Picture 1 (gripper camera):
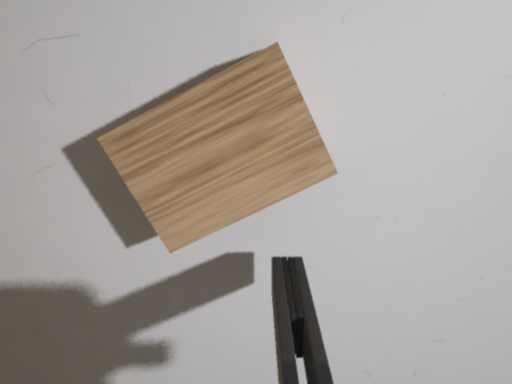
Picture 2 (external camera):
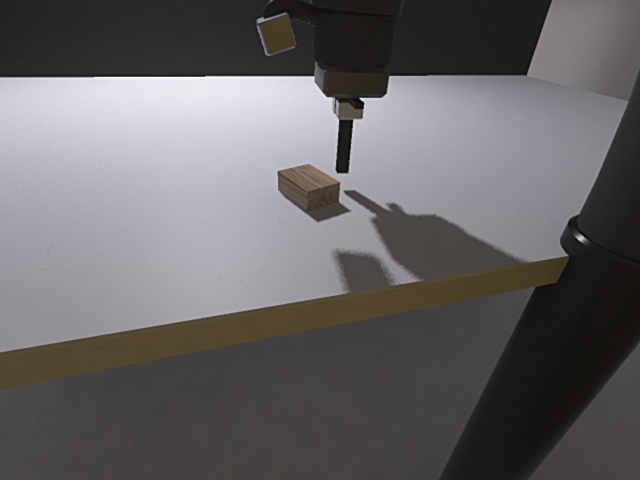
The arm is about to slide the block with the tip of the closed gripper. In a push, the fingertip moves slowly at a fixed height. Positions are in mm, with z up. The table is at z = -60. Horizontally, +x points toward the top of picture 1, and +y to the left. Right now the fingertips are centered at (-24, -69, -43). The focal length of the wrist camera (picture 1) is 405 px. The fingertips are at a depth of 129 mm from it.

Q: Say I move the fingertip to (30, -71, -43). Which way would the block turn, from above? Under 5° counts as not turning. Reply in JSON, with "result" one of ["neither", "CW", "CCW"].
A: {"result": "CCW"}
